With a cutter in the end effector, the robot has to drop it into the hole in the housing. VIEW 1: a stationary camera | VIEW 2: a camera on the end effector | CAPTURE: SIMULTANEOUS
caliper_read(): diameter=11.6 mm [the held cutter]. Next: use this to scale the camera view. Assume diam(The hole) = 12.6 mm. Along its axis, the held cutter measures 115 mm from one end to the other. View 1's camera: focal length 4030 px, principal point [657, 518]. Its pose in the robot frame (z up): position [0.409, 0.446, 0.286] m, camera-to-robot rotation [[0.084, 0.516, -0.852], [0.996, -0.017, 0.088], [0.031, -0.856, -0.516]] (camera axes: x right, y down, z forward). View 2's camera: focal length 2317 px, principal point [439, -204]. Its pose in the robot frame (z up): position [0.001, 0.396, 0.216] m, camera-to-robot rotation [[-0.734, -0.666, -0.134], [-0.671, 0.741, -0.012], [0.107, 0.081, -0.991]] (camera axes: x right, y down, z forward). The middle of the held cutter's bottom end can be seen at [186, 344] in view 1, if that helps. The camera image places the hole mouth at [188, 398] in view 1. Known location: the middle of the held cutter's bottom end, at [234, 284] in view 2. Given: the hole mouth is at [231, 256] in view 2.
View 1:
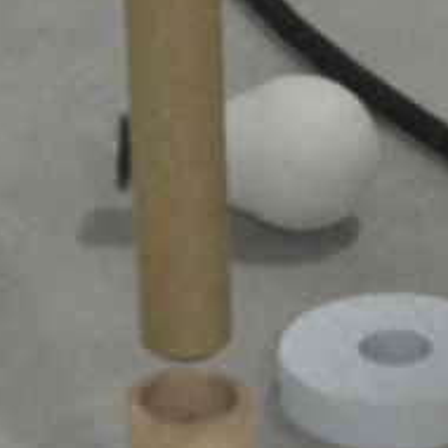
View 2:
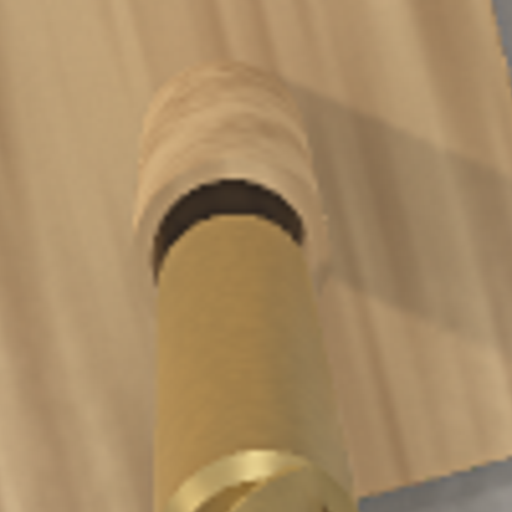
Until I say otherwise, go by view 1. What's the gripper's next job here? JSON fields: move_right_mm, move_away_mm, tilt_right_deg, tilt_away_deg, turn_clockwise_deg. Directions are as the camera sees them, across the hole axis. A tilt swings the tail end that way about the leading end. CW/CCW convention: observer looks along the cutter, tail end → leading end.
{"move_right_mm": 0.1, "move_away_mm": -0.1, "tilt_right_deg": 0, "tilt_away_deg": 0, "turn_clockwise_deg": 0}
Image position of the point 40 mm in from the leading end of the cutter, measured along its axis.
[174, 50]
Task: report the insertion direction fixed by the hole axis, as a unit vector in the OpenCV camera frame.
[-0.03, 0.86, 0.52]
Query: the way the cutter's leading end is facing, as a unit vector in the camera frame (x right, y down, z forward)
[-0.03, 0.86, 0.51]
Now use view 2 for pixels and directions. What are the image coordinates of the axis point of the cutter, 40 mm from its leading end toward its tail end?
[252, 481]
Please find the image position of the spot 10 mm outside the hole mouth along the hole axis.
[233, 293]
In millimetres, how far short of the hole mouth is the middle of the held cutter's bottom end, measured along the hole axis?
8 mm
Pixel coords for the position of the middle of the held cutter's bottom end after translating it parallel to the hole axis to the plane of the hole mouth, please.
[232, 256]
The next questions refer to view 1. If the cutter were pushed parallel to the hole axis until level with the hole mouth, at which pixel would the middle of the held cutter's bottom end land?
[187, 398]
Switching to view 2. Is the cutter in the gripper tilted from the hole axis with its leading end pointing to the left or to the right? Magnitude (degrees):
0°
